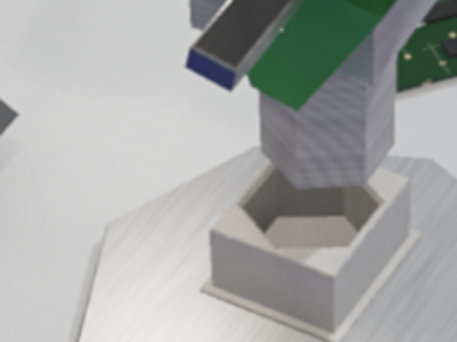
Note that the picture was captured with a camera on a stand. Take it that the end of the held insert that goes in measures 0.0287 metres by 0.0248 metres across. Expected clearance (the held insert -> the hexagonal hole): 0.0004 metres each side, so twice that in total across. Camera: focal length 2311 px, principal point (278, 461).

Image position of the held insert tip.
(327, 147)
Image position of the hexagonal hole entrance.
(310, 203)
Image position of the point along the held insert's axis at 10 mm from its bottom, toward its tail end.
(327, 111)
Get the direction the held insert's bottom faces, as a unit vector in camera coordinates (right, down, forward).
[0.02, 0.65, 0.76]
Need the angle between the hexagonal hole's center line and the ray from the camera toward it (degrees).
47.2 degrees
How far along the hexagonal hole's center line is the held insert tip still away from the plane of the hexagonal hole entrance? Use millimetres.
8 mm
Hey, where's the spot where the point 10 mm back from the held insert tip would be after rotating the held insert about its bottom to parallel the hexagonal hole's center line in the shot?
(327, 111)
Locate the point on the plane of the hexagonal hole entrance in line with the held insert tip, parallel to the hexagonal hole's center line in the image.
(327, 174)
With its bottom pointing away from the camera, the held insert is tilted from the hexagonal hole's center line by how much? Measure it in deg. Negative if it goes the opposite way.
0.0
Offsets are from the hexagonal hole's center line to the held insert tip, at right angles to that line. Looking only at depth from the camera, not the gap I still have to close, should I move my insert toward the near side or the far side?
Toward the near side.
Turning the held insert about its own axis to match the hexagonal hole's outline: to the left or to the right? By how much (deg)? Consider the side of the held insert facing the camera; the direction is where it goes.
Left, 2.5 degrees
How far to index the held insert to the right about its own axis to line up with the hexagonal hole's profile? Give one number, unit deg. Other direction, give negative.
-2.5
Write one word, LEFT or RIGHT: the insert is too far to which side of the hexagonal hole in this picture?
RIGHT
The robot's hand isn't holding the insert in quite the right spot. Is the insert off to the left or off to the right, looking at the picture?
It's off to the right.
